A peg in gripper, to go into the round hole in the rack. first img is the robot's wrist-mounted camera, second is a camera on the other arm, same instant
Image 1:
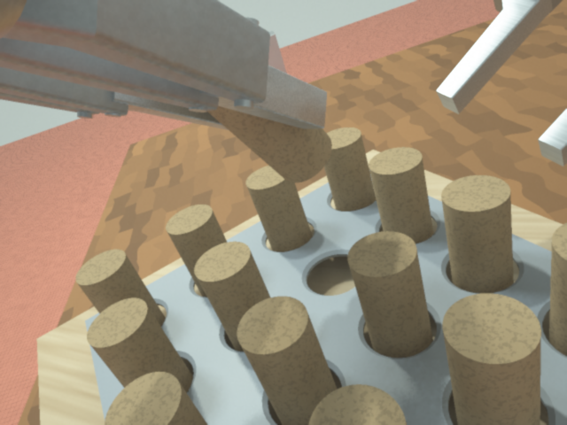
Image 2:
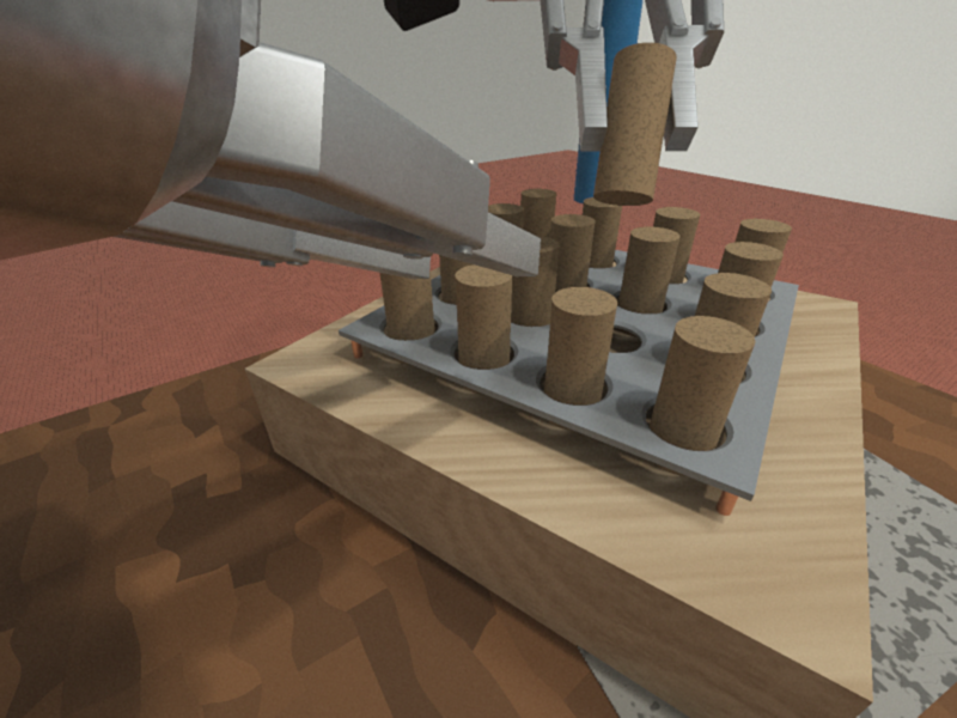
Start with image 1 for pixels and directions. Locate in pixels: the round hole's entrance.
(334, 271)
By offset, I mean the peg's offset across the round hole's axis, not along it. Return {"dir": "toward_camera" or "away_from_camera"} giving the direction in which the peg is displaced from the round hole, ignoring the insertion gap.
{"dir": "toward_camera"}
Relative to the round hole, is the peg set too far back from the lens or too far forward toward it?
Too far forward toward the lens, 4.8 mm.
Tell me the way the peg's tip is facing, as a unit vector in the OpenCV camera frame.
[0.57, 0.45, 0.69]
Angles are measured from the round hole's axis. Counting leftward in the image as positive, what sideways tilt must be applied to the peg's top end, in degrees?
-21°
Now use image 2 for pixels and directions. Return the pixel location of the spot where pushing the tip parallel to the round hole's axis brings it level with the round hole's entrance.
(601, 333)
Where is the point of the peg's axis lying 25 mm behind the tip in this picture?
(632, 137)
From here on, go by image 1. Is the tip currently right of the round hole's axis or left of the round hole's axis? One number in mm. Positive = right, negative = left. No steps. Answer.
2.8
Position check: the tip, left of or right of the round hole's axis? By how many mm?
2.8 mm right
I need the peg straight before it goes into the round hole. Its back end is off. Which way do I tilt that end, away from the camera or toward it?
Away from the camera.
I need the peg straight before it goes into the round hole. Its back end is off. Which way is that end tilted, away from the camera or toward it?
Toward the camera.
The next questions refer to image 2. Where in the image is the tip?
(622, 198)
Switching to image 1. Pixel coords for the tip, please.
(305, 156)
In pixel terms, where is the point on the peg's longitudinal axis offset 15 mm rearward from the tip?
(283, 134)
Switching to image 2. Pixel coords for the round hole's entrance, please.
(612, 335)
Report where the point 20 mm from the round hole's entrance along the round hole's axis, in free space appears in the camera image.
(618, 299)
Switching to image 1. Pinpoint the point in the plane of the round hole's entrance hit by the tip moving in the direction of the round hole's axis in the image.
(341, 276)
